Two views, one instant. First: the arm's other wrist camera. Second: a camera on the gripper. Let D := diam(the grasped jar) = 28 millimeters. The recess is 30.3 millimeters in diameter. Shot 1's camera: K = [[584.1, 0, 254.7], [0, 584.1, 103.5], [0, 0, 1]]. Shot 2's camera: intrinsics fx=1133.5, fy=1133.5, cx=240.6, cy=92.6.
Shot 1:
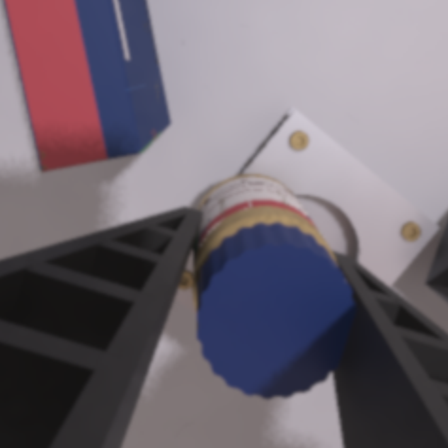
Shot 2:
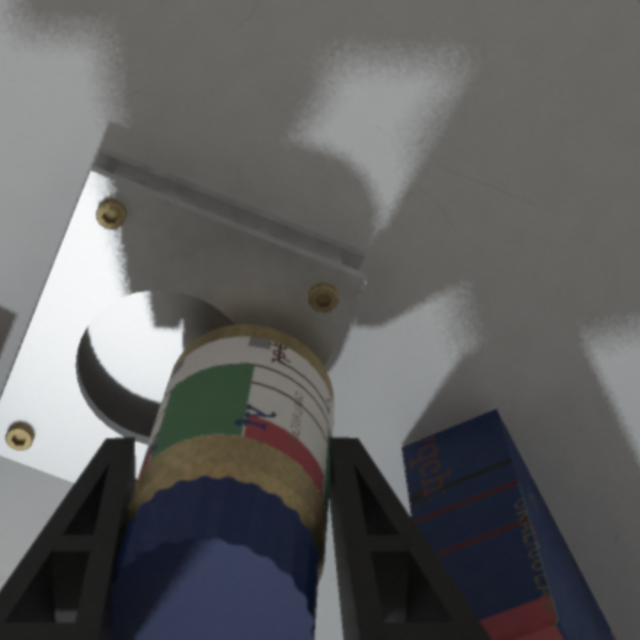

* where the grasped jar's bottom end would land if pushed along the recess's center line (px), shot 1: (249, 225)
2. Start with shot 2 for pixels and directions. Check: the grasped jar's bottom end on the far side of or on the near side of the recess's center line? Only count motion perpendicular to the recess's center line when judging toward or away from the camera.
far side
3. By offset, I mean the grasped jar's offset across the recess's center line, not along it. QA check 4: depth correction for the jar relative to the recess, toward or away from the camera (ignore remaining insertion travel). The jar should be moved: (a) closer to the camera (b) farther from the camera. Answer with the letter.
a
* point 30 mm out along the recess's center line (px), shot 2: (140, 483)
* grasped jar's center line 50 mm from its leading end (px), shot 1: (275, 315)
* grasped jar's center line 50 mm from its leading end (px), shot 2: (211, 611)
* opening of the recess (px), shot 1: (301, 252)
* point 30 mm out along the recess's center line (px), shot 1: (318, 301)
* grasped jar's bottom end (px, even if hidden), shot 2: (251, 392)
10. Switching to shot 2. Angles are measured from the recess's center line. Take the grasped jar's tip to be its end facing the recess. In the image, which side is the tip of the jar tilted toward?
Right
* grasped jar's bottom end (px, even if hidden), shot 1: (249, 226)
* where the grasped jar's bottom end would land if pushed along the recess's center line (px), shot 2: (251, 389)
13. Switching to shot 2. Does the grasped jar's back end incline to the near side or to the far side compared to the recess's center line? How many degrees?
far side, 1°
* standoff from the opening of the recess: 0.9 mm
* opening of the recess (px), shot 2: (163, 370)
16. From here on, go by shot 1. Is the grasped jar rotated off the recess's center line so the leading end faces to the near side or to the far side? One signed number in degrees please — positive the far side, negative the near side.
-2
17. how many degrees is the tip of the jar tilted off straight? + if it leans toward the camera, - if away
+2°
